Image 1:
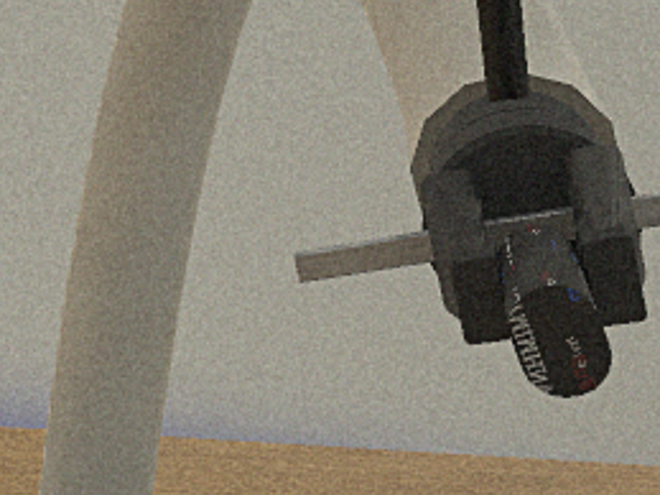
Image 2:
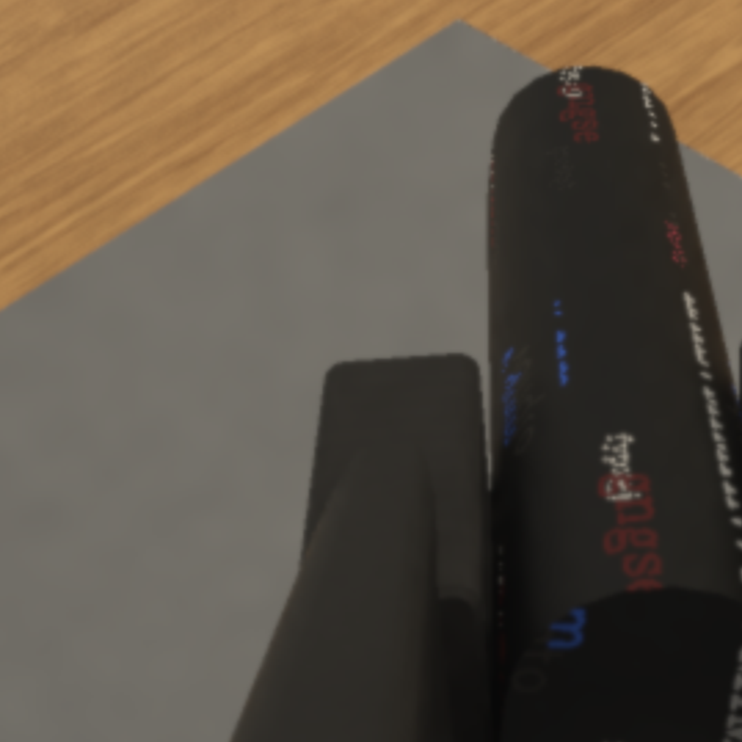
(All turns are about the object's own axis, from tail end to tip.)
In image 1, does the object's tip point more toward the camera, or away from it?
toward

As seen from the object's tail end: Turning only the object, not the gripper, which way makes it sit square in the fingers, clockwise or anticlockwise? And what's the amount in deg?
9° anticlockwise

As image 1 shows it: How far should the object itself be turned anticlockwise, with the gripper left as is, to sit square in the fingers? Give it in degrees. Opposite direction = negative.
-9
